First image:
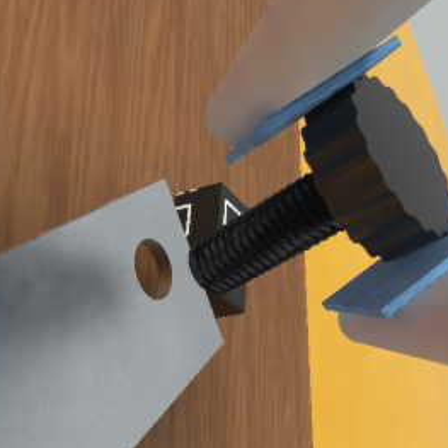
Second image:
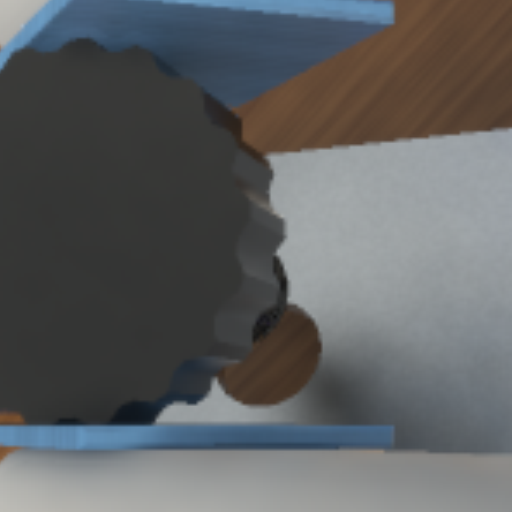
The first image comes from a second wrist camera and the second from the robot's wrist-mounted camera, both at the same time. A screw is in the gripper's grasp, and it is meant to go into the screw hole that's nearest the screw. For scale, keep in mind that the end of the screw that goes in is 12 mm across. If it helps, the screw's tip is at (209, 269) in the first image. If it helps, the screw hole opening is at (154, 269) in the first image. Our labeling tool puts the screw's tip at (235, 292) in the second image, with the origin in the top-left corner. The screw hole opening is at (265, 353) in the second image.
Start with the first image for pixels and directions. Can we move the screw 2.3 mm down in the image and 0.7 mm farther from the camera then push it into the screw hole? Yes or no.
No. That move goes the wrong way. Tilt the screw's rear end 15 deg down in the image and 11 deg farther from the camera, pivoting on its tip. Shift the screw 2.3 mm up in the image and 0.7 mm farther from the camera. Then slide it straight in.
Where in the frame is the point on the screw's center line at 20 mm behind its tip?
(284, 225)
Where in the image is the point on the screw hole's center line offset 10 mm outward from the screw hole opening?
(195, 260)
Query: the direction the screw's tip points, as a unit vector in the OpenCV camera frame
[-0.74, 0.39, 0.55]
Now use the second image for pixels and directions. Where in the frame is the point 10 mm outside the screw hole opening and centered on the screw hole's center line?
(233, 321)
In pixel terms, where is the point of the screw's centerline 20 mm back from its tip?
(174, 272)
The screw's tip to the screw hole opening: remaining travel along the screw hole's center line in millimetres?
13.2 mm
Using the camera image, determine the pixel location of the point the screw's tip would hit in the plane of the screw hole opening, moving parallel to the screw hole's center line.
(278, 335)
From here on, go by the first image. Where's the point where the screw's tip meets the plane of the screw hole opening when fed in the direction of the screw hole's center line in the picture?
(154, 280)
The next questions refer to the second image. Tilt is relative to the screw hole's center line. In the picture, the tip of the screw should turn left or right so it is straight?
right
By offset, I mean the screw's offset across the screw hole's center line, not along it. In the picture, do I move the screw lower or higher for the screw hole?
Move it lower in the picture.
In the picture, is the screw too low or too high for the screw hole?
It's too high in the picture.
